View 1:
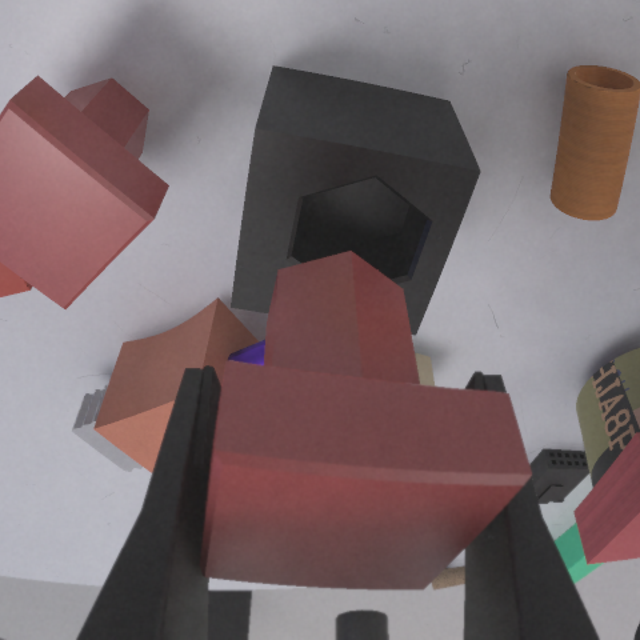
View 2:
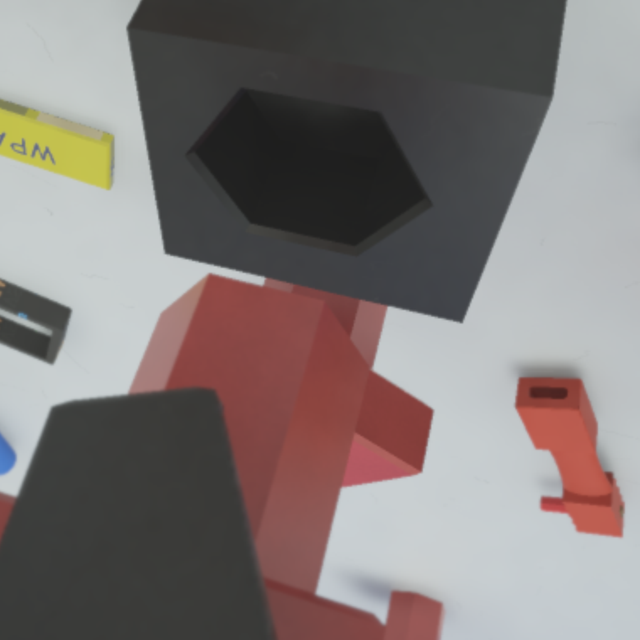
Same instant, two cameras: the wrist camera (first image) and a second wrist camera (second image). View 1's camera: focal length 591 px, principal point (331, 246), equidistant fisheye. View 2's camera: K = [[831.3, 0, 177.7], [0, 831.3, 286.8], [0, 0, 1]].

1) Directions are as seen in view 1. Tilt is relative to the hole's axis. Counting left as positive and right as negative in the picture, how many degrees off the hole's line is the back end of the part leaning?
-1.9°
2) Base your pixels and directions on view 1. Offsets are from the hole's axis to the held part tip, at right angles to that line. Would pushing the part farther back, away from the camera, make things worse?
No
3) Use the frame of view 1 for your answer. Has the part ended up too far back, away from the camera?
No
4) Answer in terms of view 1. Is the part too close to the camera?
Yes.
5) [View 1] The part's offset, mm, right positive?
-5 mm
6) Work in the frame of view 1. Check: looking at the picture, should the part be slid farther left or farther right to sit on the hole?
Farther right
